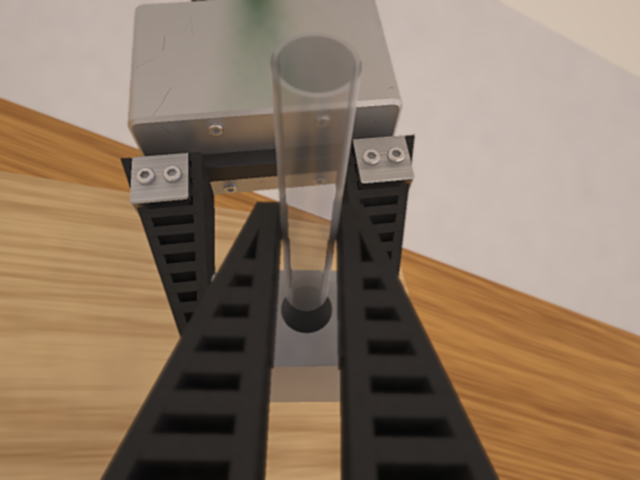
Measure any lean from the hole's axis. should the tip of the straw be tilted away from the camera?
no
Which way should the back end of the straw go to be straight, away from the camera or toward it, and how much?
Away from the camera, 6 degrees.
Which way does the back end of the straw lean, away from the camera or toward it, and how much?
Toward the camera, 6 degrees.
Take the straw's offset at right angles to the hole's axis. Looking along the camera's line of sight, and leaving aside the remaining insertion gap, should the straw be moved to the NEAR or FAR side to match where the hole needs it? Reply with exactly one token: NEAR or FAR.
NEAR
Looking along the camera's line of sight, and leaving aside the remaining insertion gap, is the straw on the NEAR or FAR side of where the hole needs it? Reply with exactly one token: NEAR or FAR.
FAR
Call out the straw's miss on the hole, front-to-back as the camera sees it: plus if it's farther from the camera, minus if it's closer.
+4.5 mm
